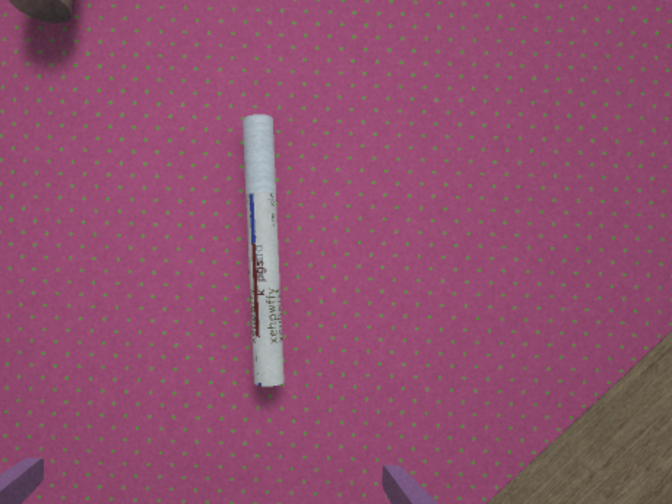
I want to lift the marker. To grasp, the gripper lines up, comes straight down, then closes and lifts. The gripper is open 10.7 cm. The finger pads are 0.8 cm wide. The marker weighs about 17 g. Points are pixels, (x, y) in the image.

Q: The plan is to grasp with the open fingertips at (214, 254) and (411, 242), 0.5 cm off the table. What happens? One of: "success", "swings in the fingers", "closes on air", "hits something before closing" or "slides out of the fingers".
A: success
